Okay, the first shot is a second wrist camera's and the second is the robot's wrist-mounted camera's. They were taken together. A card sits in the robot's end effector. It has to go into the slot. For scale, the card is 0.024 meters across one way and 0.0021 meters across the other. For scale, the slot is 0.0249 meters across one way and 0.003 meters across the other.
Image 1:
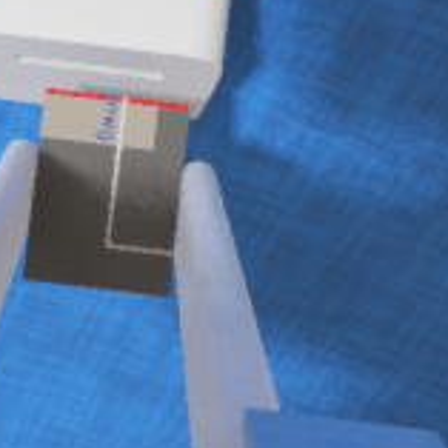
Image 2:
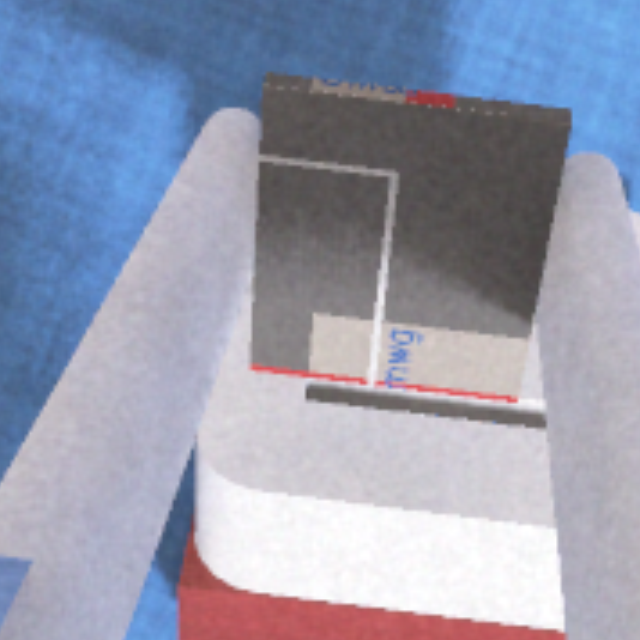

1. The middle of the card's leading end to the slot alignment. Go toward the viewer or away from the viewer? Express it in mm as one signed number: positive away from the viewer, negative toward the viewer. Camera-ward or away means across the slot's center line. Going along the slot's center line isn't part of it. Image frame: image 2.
3.1

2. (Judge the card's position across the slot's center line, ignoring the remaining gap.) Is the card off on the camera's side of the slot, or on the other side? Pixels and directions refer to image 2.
the camera's side

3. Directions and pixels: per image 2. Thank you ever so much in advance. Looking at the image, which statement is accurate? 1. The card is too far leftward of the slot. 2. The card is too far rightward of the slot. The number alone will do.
1

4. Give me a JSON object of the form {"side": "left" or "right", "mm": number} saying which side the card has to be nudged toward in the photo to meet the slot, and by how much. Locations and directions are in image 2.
{"side": "right", "mm": 5.3}
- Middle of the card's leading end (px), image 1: (118, 97)
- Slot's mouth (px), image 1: (90, 67)
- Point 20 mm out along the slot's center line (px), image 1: (75, 183)
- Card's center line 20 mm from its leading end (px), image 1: (103, 216)
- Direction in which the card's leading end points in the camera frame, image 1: [0.12, -0.99, 0.09]
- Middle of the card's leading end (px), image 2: (384, 379)
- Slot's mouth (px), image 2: (440, 402)
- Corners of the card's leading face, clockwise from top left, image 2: (252, 355), (518, 387), (517, 404), (249, 371)
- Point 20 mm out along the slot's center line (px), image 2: (464, 245)
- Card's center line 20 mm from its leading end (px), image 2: (404, 212)
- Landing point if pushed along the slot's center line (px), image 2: (379, 419)
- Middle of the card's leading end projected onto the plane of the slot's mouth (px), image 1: (122, 66)

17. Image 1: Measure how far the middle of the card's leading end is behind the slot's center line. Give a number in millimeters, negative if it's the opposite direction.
-3.1

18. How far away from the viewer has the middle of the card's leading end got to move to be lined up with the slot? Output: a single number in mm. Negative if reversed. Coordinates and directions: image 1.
3.1
